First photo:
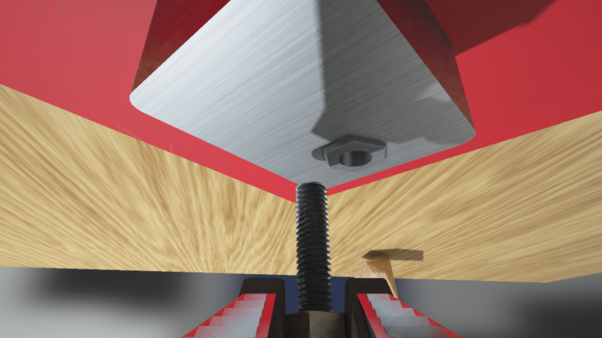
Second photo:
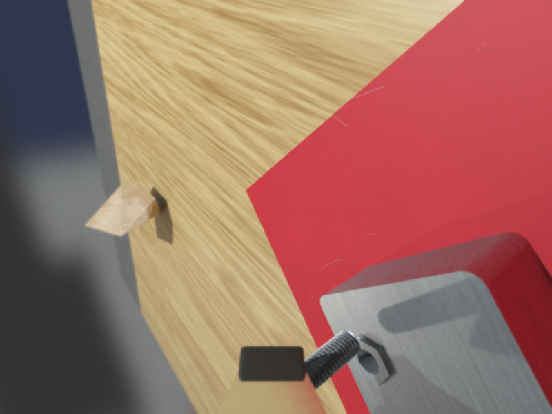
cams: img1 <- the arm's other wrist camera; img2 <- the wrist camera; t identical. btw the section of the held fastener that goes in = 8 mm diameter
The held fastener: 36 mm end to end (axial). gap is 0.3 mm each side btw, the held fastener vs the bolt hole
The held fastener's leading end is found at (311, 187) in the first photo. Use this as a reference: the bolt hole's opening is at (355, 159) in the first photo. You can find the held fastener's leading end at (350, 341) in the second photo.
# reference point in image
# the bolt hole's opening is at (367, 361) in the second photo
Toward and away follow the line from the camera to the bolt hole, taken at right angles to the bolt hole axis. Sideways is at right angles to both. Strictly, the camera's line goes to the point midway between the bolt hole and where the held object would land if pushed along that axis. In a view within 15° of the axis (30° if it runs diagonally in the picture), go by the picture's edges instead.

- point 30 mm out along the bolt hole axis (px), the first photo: (365, 284)
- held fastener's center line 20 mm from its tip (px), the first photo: (313, 269)
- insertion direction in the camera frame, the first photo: [0.00, -0.89, 0.45]
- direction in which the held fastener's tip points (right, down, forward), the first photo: [-0.02, -0.89, 0.45]
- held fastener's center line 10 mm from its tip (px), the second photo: (328, 359)
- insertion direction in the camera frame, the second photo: [0.77, -0.28, 0.57]
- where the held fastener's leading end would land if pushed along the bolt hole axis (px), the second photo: (363, 330)
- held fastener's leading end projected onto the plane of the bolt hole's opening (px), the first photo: (310, 164)
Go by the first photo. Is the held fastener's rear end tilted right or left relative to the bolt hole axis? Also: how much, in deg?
1° right
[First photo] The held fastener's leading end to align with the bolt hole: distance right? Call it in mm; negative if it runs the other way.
+11
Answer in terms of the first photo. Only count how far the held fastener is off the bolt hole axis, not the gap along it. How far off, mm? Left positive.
11 mm
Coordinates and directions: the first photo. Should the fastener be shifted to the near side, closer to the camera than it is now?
Yes
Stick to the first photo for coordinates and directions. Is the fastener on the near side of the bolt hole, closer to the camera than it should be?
No
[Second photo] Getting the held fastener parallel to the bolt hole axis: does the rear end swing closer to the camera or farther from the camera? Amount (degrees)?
1° closer
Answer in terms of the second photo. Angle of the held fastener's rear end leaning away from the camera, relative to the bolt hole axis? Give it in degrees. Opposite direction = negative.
+1
